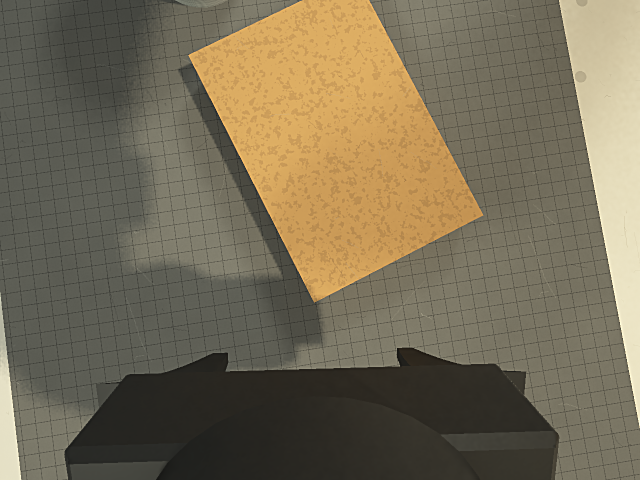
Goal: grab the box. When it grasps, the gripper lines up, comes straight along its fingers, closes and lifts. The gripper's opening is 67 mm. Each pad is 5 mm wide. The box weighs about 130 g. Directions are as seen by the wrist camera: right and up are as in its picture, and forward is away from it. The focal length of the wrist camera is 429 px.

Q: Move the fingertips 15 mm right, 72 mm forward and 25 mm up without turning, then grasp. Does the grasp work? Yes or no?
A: No

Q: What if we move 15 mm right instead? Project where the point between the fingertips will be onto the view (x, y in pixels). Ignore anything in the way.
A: (351, 355)

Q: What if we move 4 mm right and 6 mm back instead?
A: (323, 358)

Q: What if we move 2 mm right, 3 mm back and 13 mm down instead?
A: (318, 389)

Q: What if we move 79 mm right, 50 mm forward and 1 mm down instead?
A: (468, 330)

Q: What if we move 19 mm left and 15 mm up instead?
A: (265, 316)

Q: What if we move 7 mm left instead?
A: (295, 354)

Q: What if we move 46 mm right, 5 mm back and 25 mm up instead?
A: (432, 292)

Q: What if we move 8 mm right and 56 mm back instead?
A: (340, 411)
